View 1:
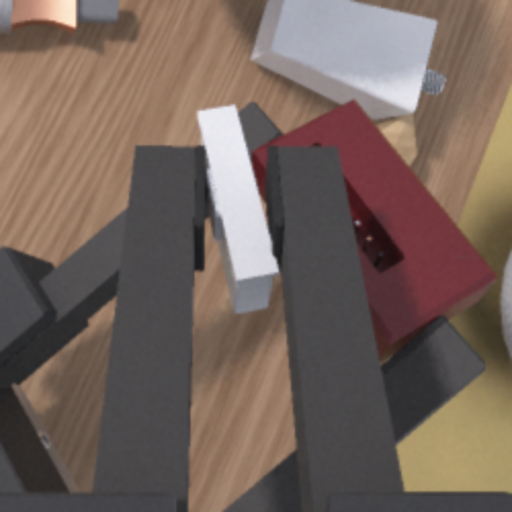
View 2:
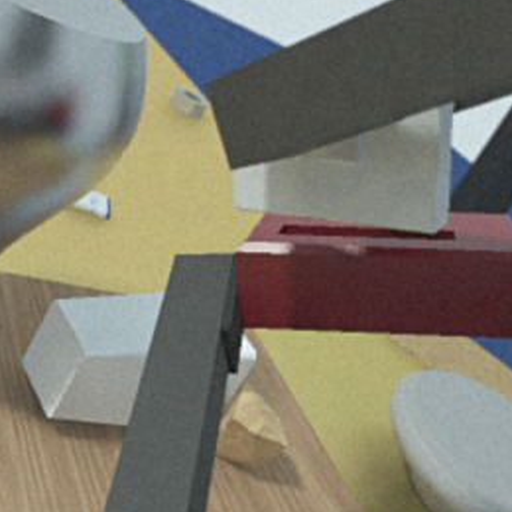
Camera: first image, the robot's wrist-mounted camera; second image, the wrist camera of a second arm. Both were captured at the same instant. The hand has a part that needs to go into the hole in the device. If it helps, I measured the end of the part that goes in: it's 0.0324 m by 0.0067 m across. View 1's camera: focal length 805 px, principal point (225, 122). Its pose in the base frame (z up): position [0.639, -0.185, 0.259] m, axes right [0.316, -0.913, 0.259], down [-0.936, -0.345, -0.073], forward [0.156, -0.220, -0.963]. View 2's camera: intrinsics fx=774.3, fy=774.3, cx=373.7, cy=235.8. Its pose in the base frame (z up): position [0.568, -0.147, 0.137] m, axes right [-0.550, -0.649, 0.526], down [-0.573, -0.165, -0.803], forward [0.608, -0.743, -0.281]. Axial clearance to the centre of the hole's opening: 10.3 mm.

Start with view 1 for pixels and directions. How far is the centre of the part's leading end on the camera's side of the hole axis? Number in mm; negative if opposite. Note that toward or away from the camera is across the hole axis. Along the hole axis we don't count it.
17
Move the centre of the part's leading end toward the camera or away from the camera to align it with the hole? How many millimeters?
Away, 17 mm
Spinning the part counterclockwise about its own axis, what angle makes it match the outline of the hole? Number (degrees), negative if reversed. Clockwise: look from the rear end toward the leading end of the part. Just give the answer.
19
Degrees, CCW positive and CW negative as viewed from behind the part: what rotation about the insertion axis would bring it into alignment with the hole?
19°
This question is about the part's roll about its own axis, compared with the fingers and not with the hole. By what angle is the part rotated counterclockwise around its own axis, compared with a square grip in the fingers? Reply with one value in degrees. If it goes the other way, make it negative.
12
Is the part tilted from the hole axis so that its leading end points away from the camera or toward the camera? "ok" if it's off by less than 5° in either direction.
ok
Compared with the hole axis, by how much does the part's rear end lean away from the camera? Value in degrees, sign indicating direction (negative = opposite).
0
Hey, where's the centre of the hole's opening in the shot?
(347, 204)
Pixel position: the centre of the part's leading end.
(232, 233)
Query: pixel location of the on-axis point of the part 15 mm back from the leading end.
(235, 199)
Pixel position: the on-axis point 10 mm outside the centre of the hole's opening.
(354, 183)
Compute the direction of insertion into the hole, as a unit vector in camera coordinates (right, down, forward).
[-0.02, 0.53, 0.85]
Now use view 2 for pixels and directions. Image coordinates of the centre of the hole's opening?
(367, 232)
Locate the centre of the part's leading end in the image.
(338, 215)
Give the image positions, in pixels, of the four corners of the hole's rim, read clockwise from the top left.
(283, 224), (454, 230), (455, 240), (276, 234)
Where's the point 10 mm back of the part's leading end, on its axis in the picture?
(338, 149)
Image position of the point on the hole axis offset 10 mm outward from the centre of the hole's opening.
(368, 180)
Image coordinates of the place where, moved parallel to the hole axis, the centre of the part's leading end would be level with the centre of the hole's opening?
(337, 280)
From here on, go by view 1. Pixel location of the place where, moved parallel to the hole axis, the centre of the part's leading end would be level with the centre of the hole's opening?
(231, 253)
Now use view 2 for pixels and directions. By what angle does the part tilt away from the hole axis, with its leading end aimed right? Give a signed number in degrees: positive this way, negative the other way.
0
